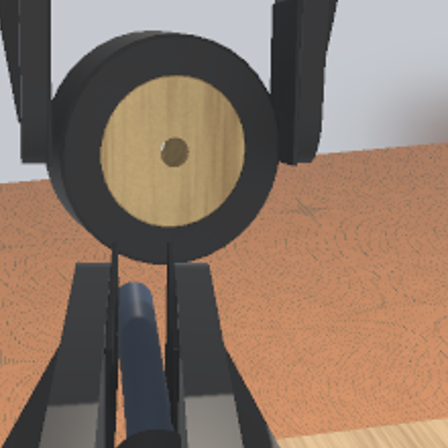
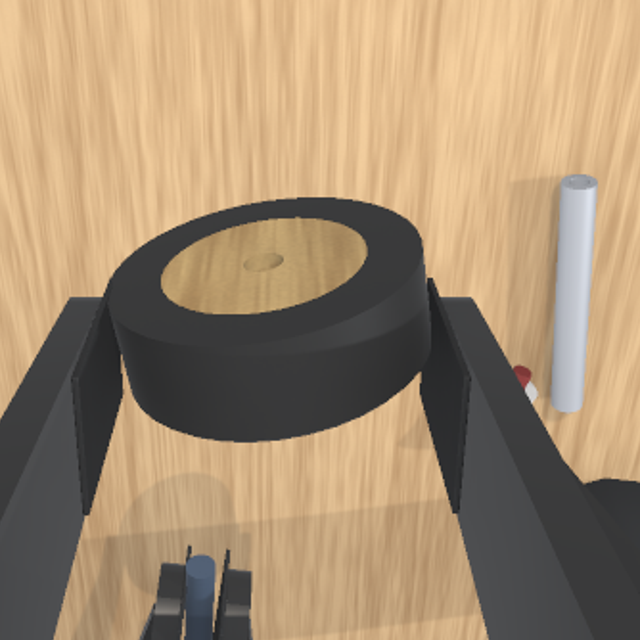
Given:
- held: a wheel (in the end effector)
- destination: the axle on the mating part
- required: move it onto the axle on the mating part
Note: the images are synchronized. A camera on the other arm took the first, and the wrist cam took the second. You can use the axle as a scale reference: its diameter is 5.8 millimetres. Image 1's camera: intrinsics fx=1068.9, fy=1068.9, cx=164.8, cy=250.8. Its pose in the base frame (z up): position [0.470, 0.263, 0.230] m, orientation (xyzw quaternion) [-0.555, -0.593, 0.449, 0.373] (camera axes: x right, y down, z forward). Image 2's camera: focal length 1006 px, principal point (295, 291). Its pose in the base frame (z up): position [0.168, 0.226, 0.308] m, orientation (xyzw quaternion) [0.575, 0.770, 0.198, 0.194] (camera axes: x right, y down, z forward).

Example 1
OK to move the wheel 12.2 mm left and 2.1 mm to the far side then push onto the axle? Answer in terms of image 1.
No. Swing the wheel's tail end 15° right and 6° to the near side, pivoting on its leading end. Then make that move, and slide it straight on.
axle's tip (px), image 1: (133, 299)
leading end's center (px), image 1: (174, 152)
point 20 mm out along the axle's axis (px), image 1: (127, 248)
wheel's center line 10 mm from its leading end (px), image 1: (159, 145)
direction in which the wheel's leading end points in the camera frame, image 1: [0.31, 0.23, -0.92]
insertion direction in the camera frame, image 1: [0.08, 0.39, -0.92]
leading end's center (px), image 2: (280, 352)
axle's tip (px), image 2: (200, 566)
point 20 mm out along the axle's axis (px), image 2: (203, 497)
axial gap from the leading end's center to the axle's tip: 59.5 mm
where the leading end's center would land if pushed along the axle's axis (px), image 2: (259, 589)
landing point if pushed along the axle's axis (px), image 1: (209, 270)

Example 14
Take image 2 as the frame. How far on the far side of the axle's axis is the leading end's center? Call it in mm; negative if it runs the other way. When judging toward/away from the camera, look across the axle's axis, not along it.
-4.7

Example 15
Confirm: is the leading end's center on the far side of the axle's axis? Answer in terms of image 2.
no
